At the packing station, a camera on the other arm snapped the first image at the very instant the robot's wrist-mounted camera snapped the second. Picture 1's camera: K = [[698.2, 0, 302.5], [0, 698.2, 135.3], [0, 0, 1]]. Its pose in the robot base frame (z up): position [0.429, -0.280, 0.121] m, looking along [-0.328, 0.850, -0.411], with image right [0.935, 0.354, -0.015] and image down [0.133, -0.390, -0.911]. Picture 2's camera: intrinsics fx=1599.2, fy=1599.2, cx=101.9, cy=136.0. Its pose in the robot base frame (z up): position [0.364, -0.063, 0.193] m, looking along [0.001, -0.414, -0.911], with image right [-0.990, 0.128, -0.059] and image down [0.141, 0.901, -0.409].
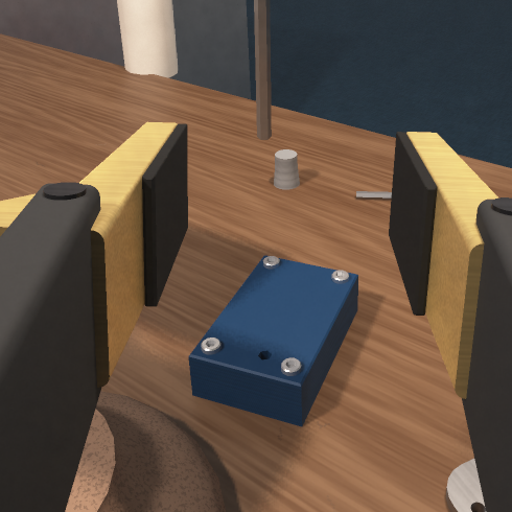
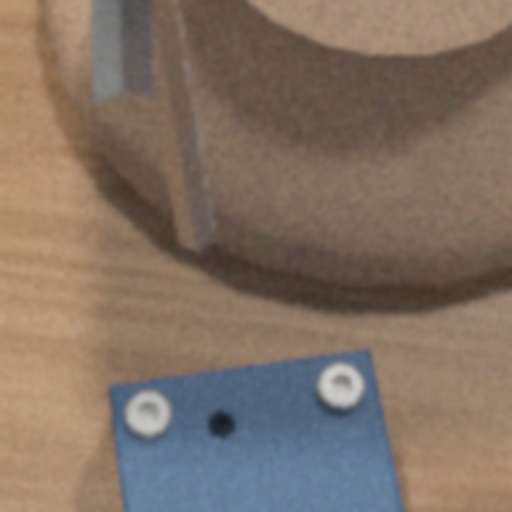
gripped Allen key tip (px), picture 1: (264,137)
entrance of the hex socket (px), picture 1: (264,355)
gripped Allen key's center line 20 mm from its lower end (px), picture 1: (263,71)
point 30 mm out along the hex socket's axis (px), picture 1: (261,278)
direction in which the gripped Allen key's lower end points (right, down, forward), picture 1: [-0.01, 0.87, 0.50]
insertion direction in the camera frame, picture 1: [0.01, 0.91, 0.41]
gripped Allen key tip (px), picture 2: (196,234)
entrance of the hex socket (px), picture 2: (221,424)
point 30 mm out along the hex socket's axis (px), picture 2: (223,367)
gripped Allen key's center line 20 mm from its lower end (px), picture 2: (180,142)
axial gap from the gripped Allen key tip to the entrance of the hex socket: 0.0783 m
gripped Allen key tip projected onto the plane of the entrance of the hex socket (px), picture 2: (199,424)
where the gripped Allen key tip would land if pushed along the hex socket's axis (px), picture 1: (273,358)
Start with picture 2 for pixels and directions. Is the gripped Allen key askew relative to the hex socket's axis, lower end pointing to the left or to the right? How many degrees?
4 deg right
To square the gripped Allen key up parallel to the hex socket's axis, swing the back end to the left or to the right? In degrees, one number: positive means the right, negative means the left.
+4
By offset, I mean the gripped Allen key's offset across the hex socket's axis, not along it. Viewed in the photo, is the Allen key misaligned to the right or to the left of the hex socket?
Left
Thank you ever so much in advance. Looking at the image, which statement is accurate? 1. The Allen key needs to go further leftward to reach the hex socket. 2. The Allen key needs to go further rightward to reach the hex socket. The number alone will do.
2
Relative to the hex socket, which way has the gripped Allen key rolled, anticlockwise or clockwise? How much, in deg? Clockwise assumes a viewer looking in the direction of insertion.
5 deg clockwise
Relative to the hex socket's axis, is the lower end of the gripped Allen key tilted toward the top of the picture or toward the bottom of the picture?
down
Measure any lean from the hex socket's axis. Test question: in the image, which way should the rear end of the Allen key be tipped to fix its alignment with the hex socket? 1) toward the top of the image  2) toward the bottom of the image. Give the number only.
2
